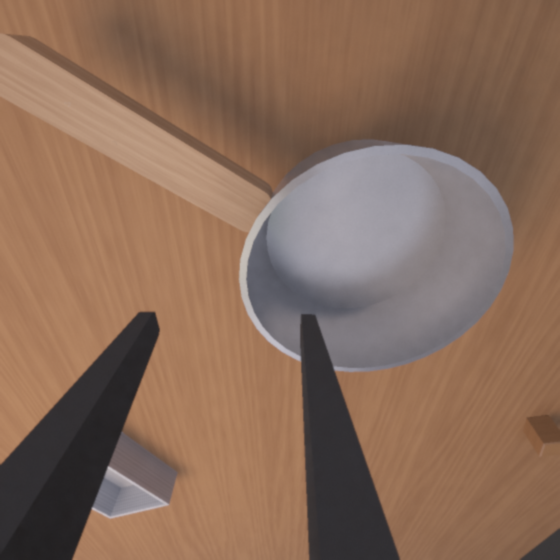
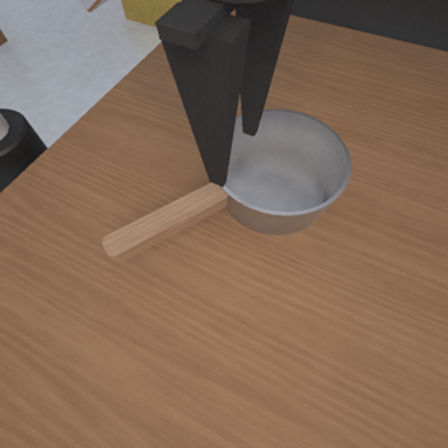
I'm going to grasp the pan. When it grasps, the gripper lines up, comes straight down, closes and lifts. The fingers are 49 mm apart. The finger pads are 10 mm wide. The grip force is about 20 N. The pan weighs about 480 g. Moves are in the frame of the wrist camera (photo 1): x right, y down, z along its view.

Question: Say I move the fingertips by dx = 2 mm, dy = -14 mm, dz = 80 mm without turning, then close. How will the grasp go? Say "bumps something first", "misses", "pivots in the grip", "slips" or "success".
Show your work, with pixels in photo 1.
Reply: Open fingertips: [211, 280] and [294, 281]
Their height above the table: 30 mm
Way in: clear.
The fingers overlap it by 22 mm from their tips.
Width at the pads: 9 mm
Once gripped, the pads press on it about 10° from head-on.
Weight: about 480 g
Center of mass: [348, 246], 58 mm horizontally from the middle of where it's gripped
That's more twist than the pads can resist.
Answer: pivots in the grip
